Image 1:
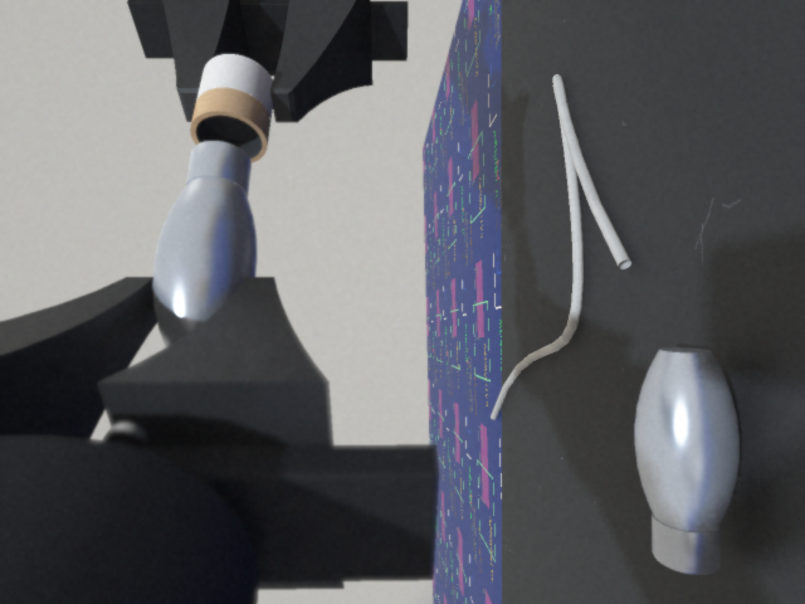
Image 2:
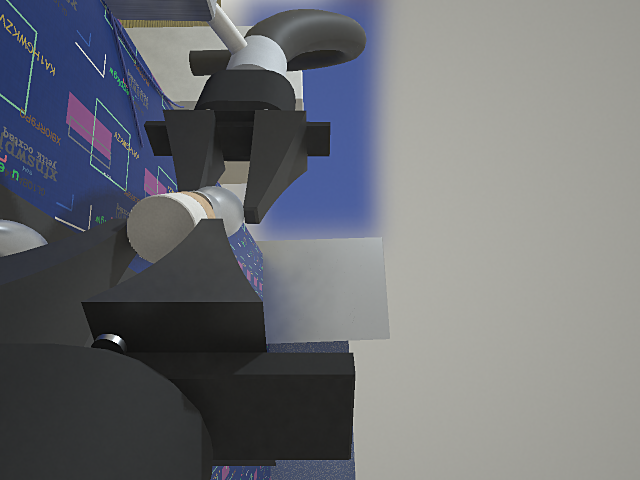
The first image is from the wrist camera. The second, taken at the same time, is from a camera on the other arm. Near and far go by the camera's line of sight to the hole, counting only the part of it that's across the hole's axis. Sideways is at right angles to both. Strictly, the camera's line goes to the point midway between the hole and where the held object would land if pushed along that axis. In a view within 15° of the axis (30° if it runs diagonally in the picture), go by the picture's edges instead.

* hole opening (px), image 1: (229, 139)
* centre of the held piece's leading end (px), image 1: (222, 157)
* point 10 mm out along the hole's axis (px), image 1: (224, 165)
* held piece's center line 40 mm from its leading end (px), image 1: (204, 286)
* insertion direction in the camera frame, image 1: [-0.01, -0.90, 0.44]
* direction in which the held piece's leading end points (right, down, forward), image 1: [0.00, -0.94, 0.33]
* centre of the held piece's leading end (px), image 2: (193, 211)
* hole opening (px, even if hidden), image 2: (186, 221)
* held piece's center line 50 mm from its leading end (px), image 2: (224, 213)
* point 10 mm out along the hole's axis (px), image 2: (194, 218)
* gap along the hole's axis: 9.7 mm
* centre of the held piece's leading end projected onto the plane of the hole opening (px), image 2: (185, 213)
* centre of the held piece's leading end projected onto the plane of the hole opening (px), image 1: (227, 132)

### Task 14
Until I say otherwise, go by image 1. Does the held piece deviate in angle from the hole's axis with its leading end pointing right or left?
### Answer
left

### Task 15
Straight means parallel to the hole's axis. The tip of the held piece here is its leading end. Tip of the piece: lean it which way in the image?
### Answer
Right

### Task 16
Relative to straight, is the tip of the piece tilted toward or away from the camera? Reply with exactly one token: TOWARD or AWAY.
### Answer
TOWARD

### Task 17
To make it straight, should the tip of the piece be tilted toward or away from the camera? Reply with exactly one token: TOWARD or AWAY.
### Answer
AWAY

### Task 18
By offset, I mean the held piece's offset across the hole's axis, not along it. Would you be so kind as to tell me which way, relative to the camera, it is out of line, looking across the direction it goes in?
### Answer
Toward the camera

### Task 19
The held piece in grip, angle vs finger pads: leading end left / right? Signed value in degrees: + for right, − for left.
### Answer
1

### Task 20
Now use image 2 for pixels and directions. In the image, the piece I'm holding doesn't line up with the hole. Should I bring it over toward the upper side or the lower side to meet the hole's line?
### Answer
lower

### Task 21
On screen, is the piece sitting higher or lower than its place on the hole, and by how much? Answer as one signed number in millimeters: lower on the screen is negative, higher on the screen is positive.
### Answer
+2.7 mm
